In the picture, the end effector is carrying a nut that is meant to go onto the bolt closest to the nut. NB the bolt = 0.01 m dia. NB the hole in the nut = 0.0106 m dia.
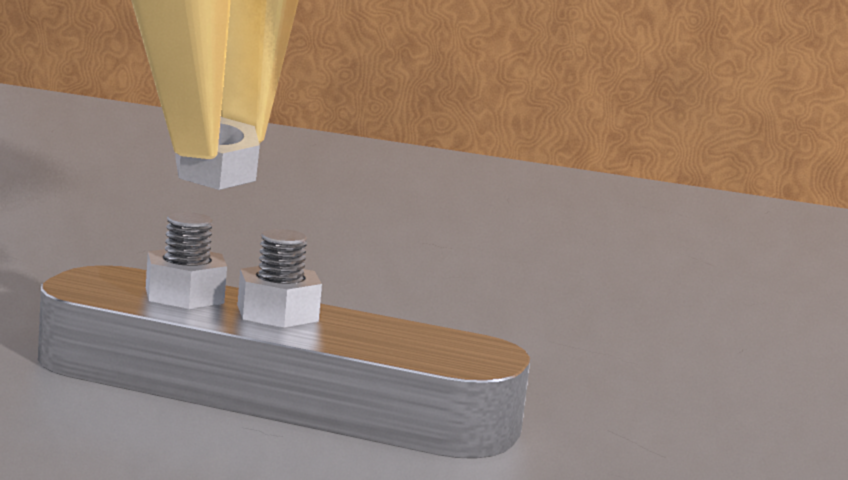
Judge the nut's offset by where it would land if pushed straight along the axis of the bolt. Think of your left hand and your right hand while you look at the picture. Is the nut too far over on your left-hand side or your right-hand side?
It's too far over on the right-hand side.
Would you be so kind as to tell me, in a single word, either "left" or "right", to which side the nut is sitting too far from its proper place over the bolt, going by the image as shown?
right
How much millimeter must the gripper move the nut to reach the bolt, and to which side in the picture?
4.6 mm to the left
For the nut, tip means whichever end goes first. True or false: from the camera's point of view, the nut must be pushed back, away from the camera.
True
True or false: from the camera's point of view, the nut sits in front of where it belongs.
True
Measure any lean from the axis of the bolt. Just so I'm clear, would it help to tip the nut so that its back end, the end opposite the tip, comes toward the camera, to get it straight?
No
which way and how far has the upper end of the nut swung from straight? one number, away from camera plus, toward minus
-13°
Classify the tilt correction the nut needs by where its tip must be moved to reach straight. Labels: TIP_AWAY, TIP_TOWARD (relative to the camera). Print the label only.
TIP_TOWARD
